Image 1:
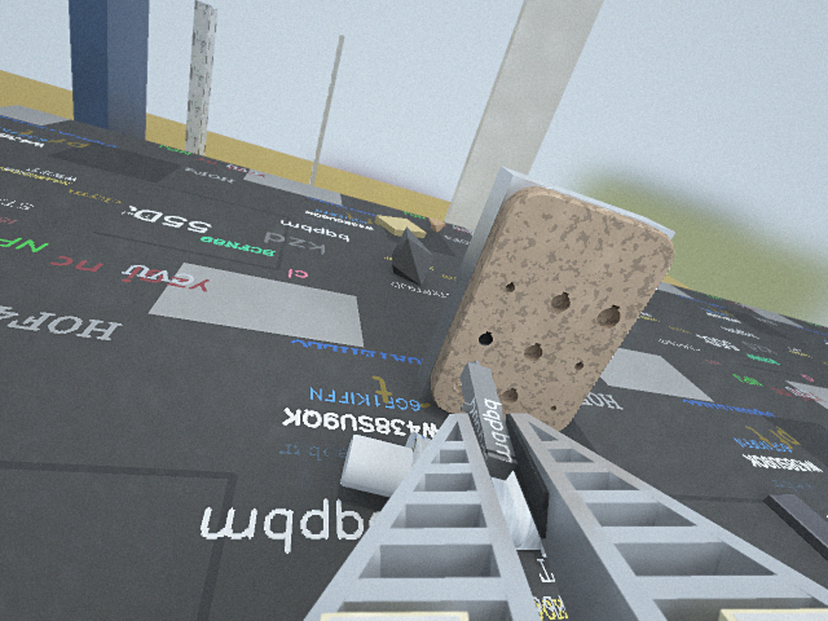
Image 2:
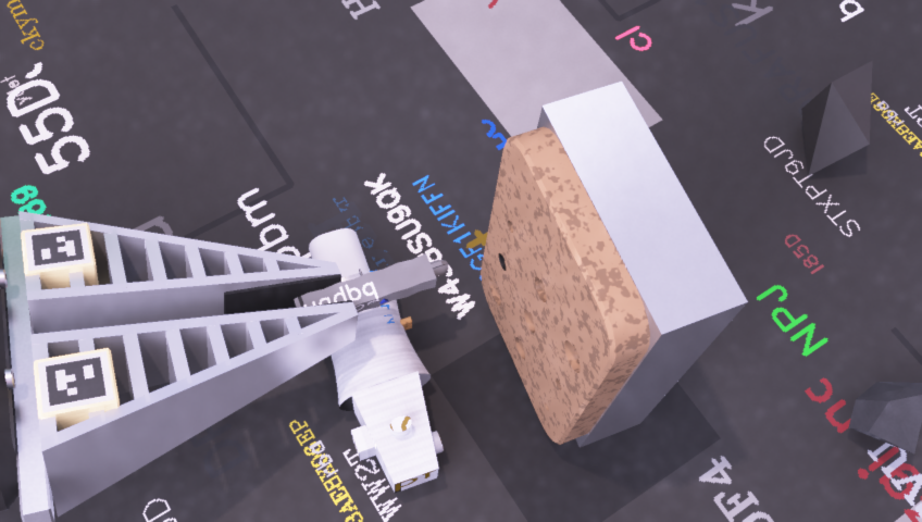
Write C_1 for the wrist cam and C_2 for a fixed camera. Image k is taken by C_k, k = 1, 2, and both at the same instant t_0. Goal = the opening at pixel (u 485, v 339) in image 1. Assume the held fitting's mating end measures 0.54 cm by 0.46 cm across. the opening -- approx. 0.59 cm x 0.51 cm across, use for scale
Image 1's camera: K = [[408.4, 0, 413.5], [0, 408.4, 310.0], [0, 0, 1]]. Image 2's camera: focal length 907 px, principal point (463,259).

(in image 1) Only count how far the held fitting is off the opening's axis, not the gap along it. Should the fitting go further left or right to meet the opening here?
right
